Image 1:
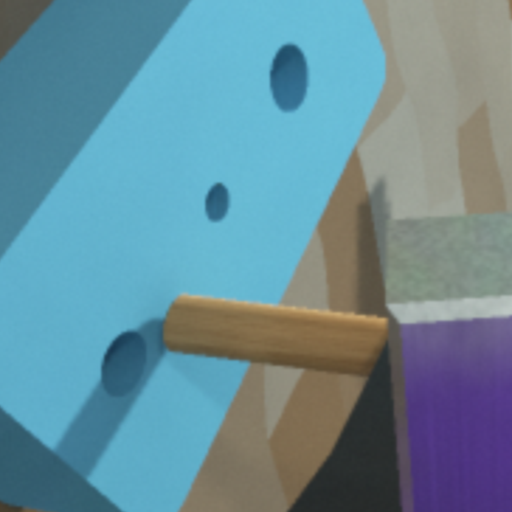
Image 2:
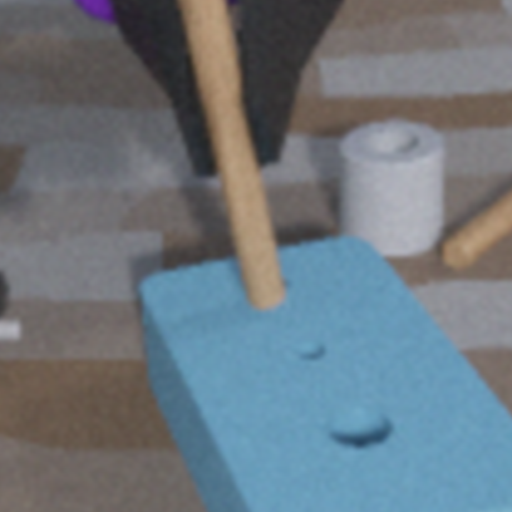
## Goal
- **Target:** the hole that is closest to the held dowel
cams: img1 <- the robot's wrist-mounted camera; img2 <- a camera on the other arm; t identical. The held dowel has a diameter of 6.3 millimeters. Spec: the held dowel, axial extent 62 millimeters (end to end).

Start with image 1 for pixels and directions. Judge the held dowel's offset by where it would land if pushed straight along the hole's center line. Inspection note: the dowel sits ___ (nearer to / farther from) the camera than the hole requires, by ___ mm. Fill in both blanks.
Farther from, 4.8 mm

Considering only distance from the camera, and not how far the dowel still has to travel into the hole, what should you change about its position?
Move it closer to the camera

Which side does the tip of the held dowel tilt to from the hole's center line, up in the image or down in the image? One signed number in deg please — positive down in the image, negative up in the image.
0

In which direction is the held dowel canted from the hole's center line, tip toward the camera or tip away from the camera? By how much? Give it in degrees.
toward, 11 deg

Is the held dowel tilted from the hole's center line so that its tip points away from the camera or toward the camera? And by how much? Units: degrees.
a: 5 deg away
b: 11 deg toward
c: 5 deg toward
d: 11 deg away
b

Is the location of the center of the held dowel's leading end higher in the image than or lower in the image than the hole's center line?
higher

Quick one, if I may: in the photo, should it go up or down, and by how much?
Down, 4.8 mm

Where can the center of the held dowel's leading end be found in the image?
[175, 322]

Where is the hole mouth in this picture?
[124, 363]

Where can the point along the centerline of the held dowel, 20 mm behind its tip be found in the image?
[350, 344]

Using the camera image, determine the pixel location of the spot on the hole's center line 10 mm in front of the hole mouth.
[205, 374]

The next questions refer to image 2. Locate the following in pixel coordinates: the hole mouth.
[267, 285]

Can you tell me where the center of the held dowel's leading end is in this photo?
[266, 298]

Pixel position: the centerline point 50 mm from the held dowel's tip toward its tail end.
[207, 27]

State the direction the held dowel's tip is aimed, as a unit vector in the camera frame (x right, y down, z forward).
[0.25, 0.73, 0.64]

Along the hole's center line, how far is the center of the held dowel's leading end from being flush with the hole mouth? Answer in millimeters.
1.5 mm

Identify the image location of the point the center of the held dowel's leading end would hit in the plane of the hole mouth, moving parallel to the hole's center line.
[266, 306]

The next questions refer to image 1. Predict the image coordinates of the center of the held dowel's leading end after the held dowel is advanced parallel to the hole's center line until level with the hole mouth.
[164, 321]

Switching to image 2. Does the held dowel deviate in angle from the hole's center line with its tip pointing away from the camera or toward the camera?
away

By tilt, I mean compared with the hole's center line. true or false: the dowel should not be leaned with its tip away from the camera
true
